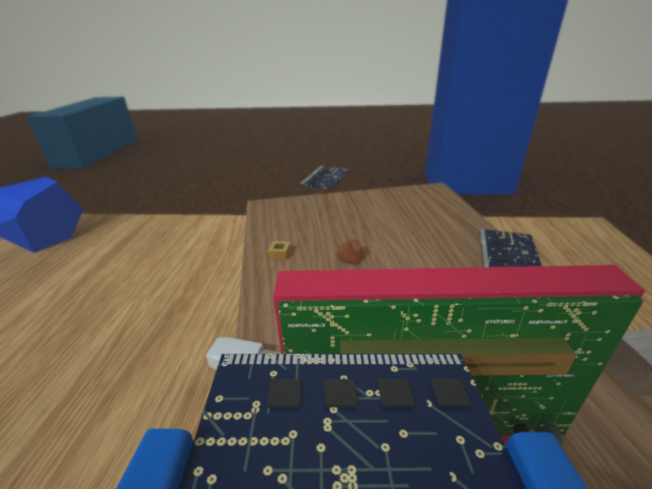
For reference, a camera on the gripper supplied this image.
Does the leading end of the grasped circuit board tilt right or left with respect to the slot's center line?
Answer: left
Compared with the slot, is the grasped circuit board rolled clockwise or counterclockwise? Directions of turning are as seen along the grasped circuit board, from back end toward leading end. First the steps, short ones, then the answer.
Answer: Across its leading end, its midline runs from [226, 355] to [455, 355]
Matched to the slot, that would run from [227, 360] to [456, 350]
So it's rolled about 3° clockwise
Final answer: clockwise
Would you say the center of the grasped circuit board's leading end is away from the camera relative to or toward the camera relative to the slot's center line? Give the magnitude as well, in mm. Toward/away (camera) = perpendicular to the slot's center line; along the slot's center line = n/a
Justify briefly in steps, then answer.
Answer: Leading end at [342, 355], slot at [455, 365]
Gap along the axis ≈ 10.7 mm
Pushed straight in, it lands at [341, 328]
Its miss has a component of 55.4 px toward the camera
Scale that way ≈ 2.09 px/mm
Offset = 55.4 / 2.09 = 26.5 mm
Final answer: toward, 26.5 mm
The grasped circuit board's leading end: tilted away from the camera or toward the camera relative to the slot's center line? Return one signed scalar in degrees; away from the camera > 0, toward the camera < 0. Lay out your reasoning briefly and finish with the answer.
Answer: If it were straight, the grasped circuit board would be seen about 50° from end-on
It's seen about 46° from end-on
Its back end leans 50 - 46 = 4° toward the camera, so its leading end points away from the camera
Final answer: +4
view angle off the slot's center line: 53°
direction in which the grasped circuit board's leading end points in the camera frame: [-0.02, -0.47, 0.88]
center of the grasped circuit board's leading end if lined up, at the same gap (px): [465, 393]
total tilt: 5°
